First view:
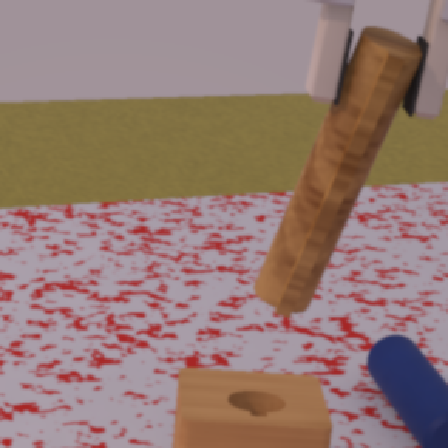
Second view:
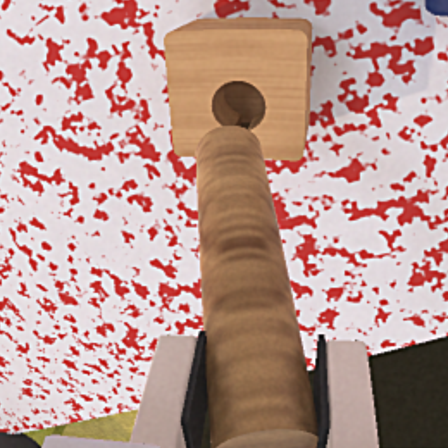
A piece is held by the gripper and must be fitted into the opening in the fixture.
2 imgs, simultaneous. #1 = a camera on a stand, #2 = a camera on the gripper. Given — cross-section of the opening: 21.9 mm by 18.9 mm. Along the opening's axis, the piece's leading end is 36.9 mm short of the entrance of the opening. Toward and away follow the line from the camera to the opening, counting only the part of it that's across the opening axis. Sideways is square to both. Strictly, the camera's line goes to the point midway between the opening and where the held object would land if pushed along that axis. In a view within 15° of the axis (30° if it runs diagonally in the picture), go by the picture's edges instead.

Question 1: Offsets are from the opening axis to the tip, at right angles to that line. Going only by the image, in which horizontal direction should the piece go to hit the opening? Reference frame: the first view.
Leftward
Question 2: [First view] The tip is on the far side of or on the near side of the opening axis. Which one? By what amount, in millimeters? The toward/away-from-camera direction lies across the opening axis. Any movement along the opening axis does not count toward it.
near side, 2 mm
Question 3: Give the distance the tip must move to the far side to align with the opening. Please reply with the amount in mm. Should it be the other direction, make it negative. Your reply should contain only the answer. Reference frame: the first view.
2
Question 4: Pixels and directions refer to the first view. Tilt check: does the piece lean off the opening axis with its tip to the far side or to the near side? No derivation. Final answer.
far side
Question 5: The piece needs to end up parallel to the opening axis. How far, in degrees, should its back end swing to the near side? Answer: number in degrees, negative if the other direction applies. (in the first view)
-10
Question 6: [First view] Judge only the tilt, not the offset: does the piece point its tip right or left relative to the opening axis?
left
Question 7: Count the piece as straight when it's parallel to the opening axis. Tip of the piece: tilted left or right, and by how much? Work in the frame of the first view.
Left by 16°
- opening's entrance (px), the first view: (256, 401)
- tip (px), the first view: (281, 296)
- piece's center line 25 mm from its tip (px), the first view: (311, 228)
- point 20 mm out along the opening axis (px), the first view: (262, 343)
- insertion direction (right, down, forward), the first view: [-0.06, 0.92, 0.40]
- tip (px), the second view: (228, 153)
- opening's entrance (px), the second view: (238, 106)
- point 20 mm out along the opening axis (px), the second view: (226, 124)
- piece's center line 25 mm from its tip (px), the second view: (235, 209)
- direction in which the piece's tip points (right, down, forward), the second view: [-0.11, -0.80, 0.59]
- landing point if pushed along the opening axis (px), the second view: (249, 114)
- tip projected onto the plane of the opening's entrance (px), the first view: (269, 405)
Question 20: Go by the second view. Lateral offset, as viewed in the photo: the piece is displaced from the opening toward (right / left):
Right
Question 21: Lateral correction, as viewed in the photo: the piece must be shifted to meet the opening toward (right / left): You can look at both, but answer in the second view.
Left
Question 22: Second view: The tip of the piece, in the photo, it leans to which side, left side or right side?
left
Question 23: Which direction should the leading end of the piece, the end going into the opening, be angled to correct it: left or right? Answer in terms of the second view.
right
